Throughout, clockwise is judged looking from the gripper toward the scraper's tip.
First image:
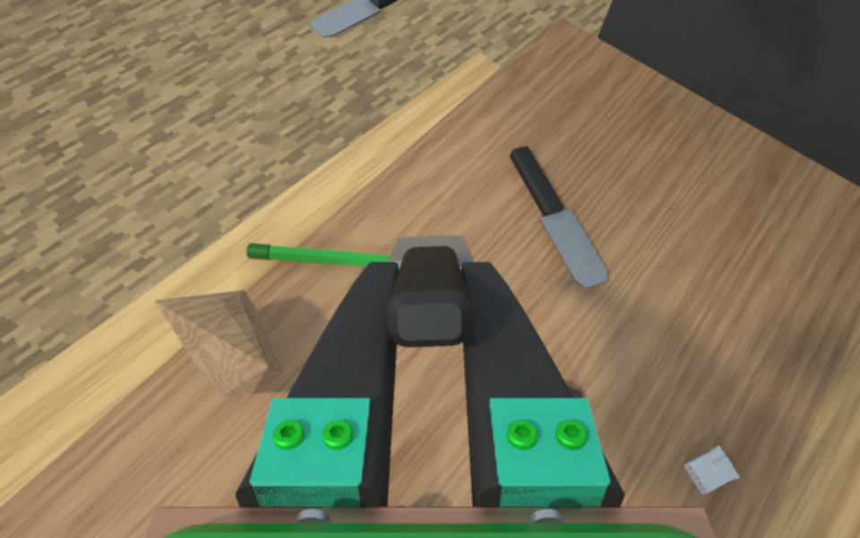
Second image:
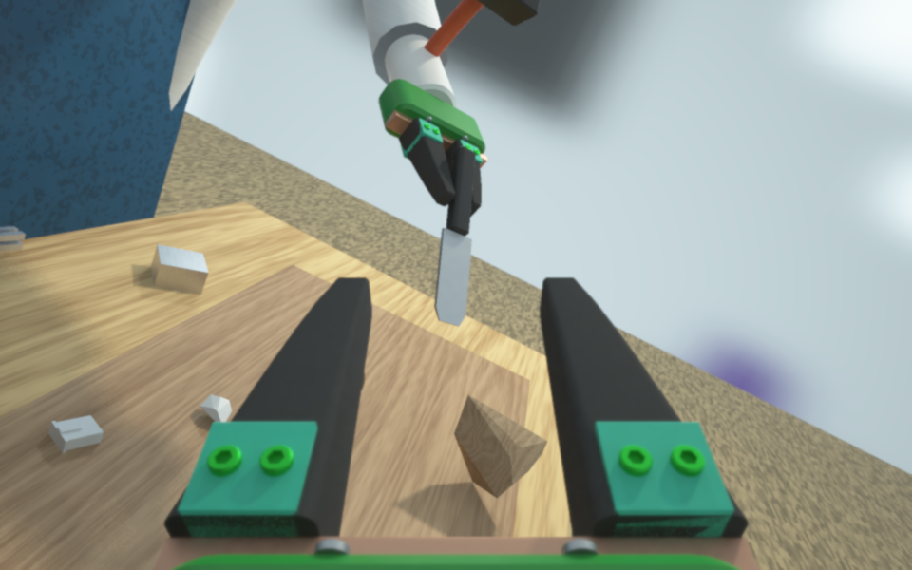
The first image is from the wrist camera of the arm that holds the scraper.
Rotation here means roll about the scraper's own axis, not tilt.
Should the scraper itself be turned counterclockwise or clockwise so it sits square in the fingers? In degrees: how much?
2 degrees clockwise
